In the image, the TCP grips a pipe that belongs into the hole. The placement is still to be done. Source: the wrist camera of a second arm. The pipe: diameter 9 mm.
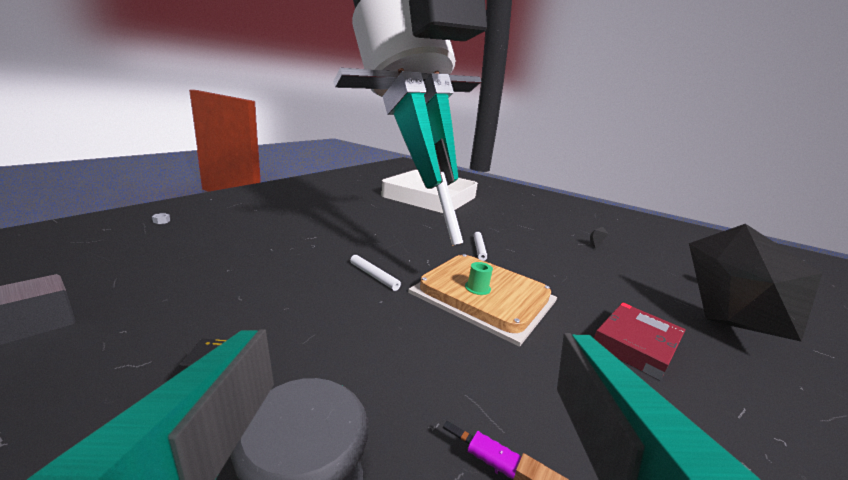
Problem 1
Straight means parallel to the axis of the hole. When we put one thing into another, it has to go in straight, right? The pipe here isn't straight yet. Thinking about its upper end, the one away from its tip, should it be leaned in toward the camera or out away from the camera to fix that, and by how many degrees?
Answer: In toward the camera, 24 degrees.
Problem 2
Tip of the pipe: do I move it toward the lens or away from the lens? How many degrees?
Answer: Away from the lens, 24°
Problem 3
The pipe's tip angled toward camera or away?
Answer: toward
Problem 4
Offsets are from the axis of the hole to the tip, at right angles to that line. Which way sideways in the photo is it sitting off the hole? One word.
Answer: left
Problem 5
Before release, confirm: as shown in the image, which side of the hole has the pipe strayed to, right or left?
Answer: Left
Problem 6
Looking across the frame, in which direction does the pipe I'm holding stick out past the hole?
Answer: To the left.
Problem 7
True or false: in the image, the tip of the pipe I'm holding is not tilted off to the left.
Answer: True
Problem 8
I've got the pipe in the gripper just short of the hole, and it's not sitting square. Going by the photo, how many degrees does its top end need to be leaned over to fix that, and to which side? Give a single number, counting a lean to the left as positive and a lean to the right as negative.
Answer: -25°
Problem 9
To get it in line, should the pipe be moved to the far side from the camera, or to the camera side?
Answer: To the camera side, 5 mm.
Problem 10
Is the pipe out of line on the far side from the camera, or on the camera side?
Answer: On the far side from the camera, 5 mm.
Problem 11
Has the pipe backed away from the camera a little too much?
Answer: Yes
